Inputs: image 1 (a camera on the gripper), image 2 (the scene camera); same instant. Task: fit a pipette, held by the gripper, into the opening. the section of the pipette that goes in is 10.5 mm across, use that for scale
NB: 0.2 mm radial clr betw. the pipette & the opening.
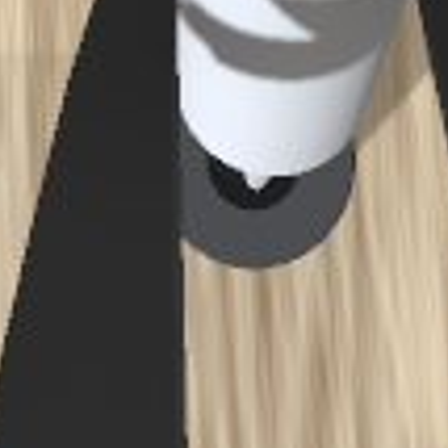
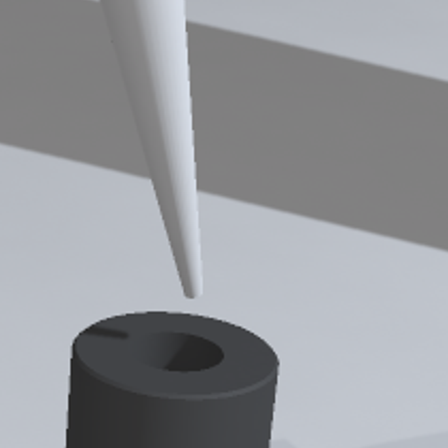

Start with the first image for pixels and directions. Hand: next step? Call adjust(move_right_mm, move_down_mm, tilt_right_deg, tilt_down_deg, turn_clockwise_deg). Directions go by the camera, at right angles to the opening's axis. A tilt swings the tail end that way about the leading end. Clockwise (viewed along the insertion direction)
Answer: adjust(-0.2, -1.7, -1, 15, 0)
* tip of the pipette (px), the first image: (256, 179)
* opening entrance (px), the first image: (253, 160)
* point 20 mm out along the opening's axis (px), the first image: (256, 170)
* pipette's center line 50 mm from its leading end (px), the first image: (275, 59)
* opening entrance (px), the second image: (175, 351)
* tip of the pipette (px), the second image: (193, 293)
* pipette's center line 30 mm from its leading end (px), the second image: (148, 35)
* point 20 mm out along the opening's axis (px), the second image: (190, 181)
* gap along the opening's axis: 6.7 mm
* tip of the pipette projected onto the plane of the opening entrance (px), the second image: (188, 349)
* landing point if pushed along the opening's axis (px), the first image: (255, 176)
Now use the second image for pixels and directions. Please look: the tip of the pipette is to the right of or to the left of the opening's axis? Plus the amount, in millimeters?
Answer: right, 1.4 mm
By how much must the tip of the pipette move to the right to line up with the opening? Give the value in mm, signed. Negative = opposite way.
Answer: -1.4
